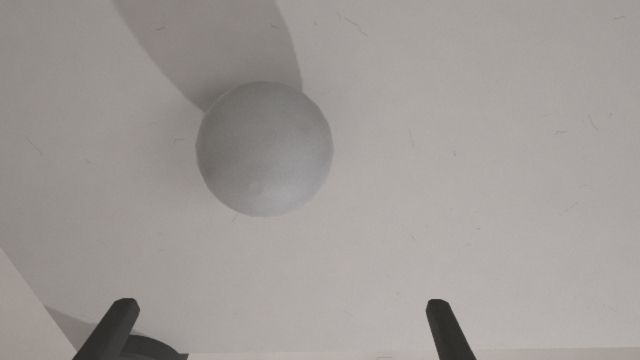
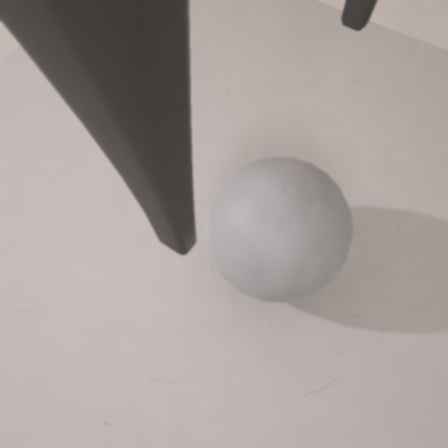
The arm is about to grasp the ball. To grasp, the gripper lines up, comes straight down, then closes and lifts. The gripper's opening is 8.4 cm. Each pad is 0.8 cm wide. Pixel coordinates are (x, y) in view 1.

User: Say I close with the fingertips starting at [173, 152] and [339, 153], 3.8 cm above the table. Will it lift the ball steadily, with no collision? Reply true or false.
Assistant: true
